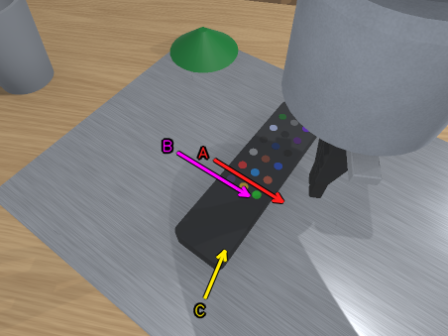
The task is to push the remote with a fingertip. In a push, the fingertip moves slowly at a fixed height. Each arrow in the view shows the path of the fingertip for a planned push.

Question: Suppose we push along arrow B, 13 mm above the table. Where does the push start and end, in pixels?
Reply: From [178, 153] to [248, 195]

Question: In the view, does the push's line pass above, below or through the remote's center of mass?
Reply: Below it

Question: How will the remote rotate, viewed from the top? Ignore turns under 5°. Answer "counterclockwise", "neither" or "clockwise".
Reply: counterclockwise
